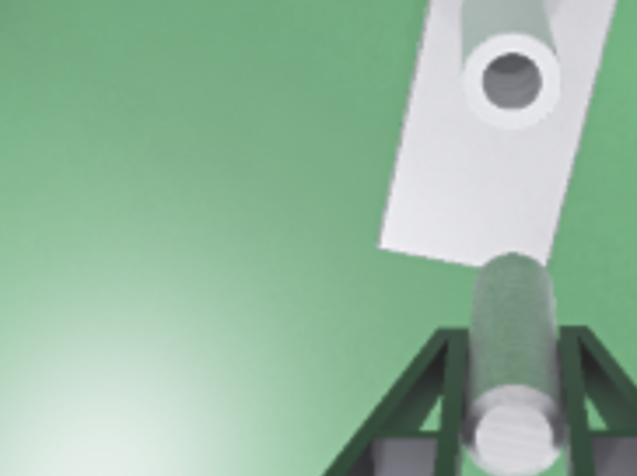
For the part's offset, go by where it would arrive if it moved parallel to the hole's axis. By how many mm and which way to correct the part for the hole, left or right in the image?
3 mm right
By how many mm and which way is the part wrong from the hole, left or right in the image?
3 mm left
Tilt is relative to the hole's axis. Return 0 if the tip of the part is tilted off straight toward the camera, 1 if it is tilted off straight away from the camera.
1
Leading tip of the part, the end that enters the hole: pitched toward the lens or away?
Away
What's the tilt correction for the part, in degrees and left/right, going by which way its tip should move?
2° left
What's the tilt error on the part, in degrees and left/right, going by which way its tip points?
2° right
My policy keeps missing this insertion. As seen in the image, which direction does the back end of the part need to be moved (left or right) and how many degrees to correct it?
Right, 2 degrees
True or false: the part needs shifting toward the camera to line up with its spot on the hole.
True
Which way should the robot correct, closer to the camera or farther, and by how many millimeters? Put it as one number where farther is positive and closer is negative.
-2 mm
